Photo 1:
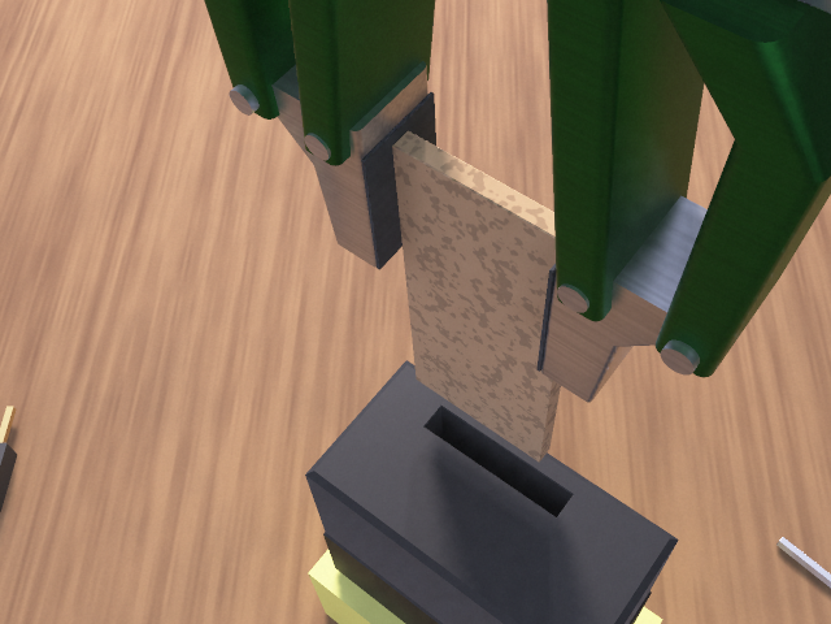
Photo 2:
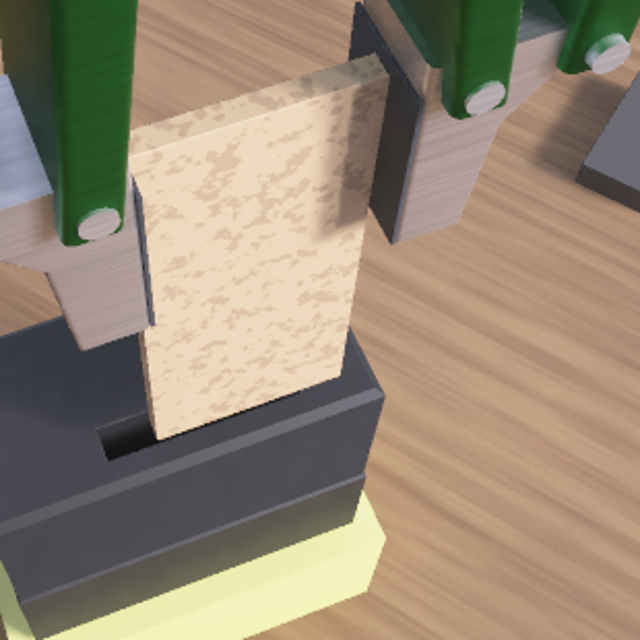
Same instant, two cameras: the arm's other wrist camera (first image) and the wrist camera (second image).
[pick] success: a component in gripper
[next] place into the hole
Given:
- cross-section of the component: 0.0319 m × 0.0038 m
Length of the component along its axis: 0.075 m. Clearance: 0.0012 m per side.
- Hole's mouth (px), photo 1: [497, 459]
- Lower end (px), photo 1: [481, 413]
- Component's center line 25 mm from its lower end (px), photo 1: [482, 355]
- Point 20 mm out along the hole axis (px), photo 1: [500, 417]
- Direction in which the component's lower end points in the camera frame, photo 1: [0.05, 0.53, 0.85]
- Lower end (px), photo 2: [245, 398]
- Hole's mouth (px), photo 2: [197, 411]
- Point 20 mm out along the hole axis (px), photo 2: [196, 357]
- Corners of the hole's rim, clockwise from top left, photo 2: [96, 429], [283, 363], [297, 393], [107, 461]
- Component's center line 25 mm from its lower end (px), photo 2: [247, 323]
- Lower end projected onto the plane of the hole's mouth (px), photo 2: [244, 416]
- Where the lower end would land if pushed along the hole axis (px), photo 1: [480, 428]

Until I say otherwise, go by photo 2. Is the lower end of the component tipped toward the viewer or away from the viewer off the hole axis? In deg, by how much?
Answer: 1° toward

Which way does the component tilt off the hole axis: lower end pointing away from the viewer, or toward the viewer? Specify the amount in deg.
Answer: 1° toward

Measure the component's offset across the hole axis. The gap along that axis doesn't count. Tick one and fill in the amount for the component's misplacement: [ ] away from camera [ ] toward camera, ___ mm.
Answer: Toward camera, 0.9 mm

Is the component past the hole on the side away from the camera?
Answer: No

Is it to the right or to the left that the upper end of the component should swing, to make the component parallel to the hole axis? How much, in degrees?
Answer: 1° right

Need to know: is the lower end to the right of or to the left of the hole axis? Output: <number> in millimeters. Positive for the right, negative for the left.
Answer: 7.9

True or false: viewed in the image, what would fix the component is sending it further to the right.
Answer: False

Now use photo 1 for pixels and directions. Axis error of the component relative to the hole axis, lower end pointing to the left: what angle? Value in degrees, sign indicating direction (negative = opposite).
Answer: 0

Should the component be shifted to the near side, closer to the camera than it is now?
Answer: Yes
